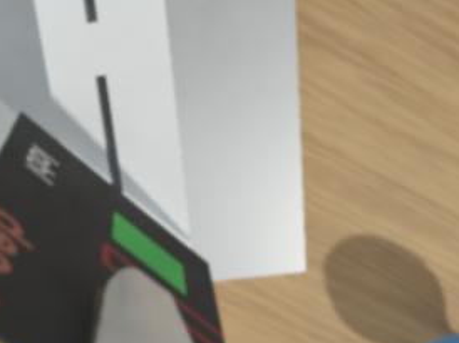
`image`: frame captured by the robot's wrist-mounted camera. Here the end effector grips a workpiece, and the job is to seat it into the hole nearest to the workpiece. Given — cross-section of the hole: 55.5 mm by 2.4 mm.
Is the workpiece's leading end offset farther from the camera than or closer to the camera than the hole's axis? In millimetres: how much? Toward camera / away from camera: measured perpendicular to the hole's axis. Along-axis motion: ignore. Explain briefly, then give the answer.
Tip at (117, 191), hole at (118, 197)
Gap along the axis ≈ 3.0 mm
Pushed straight in, it lands at (117, 185)
Its miss has a component of 11.1 px closer to the camera
Scale that way ≈ 4.14 px/mm
Offset = 11.1 / 4.14 = 2.7 mm
Answer: 2.7 mm closer
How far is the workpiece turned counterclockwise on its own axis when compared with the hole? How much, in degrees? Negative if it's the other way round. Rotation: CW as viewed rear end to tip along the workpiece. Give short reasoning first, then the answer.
Across its tip, its midline runs from (25, 116) to (203, 260)
Matched to the hole, that would run from (100, 74) to (132, 294)
So it's rolled about 42° counterclockwise
Answer: 42
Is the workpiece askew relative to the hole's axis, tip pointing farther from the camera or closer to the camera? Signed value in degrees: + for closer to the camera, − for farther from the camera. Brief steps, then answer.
If it were straight, the workpiece would be seen about 22° from end-on
It's seen about 19° from end-on
Its rear end leans 22 - 19 = 3° closer to the camera, so its tip points farther from the camera
Answer: -3
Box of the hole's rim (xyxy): [94, 74, 139, 303]
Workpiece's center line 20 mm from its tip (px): (115, 224)
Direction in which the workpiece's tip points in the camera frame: [0.01, -0.42, 0.91]
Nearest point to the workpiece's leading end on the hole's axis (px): (118, 202)
